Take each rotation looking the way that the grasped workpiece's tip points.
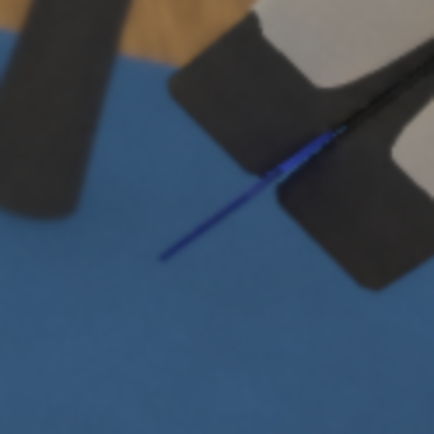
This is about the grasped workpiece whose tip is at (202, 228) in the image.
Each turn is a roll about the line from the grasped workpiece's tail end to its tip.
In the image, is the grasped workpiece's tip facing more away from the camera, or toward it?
Toward
